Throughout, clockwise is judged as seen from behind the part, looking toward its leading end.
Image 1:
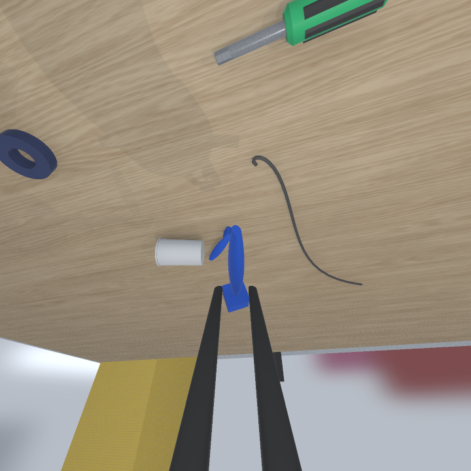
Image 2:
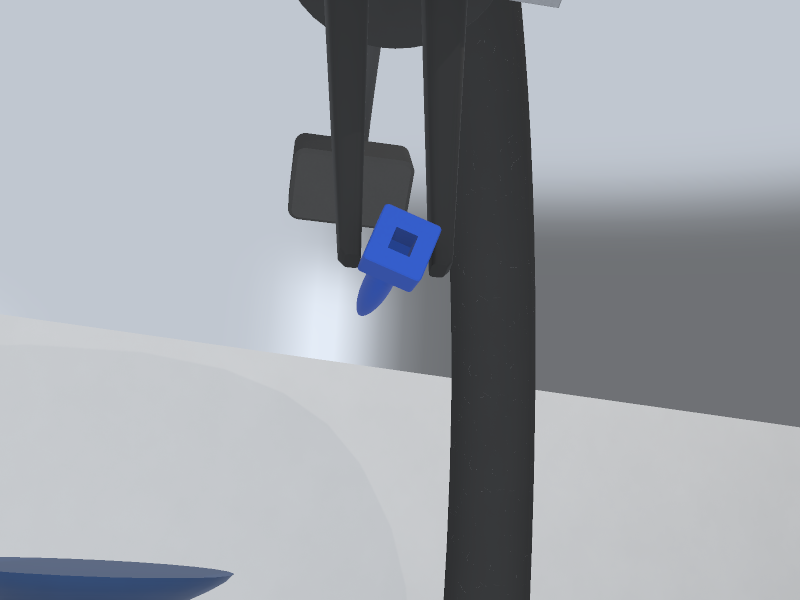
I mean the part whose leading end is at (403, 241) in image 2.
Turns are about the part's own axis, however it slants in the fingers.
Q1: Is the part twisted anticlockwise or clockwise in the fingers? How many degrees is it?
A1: 18.0 deg anticlockwise
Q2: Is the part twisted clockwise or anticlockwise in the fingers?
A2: Anticlockwise
